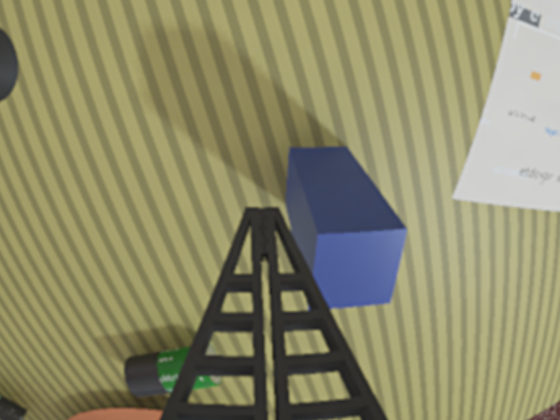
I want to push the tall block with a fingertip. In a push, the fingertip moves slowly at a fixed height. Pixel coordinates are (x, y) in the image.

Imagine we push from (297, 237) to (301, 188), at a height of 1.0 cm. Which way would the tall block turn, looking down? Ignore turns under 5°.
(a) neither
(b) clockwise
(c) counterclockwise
b
